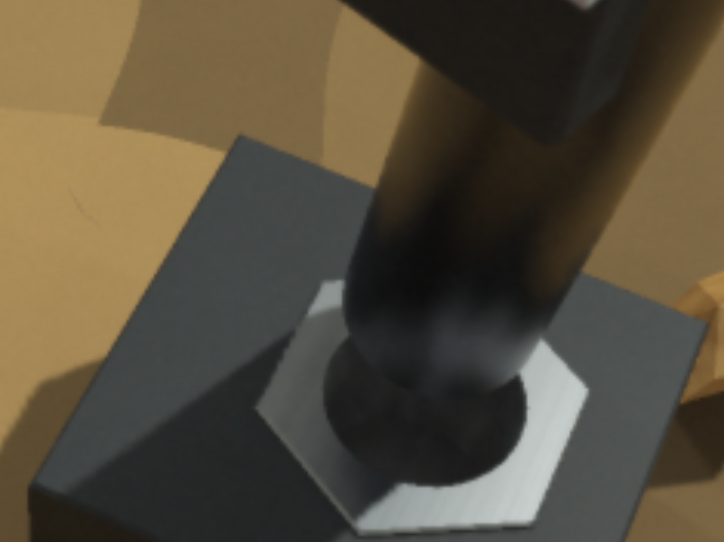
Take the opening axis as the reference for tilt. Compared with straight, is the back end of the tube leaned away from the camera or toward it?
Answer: Toward the camera
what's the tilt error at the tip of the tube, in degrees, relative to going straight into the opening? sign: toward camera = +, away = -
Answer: -9°
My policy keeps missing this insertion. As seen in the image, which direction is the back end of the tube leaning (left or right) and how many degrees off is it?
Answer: Right, 4 degrees
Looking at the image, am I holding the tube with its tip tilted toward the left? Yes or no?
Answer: Yes
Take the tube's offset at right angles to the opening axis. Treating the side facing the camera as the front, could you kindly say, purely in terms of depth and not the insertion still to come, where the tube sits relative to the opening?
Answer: Behind it
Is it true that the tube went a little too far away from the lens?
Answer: Yes
